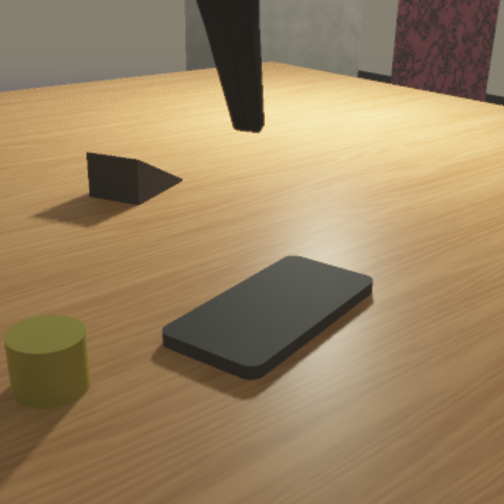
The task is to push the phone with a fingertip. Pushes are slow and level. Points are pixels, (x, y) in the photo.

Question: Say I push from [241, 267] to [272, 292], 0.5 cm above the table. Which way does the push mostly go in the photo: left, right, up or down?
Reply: right

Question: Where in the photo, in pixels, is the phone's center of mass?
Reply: [275, 308]

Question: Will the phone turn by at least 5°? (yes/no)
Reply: yes
